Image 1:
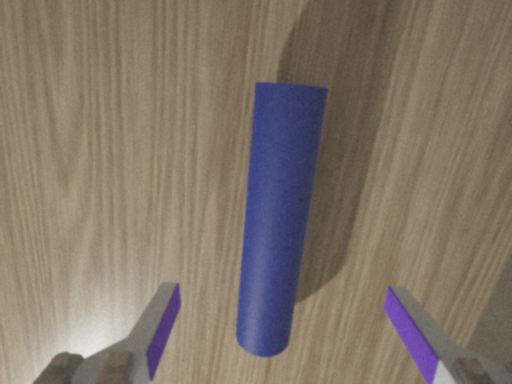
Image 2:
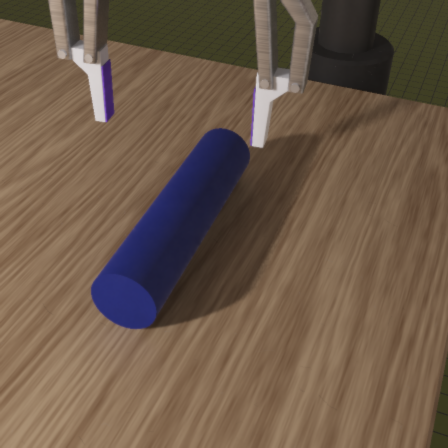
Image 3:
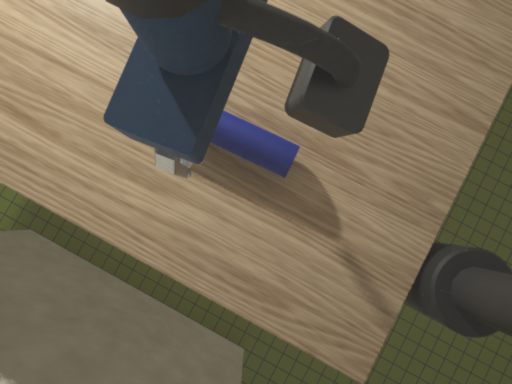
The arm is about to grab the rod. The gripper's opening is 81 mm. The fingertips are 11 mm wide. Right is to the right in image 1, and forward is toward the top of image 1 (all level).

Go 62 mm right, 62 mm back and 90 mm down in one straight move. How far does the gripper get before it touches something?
About 61 mm
